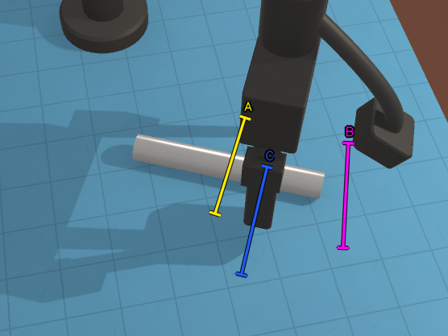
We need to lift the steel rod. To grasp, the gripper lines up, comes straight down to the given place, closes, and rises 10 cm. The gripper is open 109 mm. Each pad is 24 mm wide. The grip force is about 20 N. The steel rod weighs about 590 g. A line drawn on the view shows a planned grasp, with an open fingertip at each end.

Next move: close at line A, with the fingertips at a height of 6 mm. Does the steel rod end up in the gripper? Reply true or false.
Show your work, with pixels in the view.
Open fingertips: (215, 213) and (245, 117)
Way in: clear.
The fingers overlap it by 18 mm from their tips.
They only catch its edge, so the first finger pushes it aside.
Answer: false
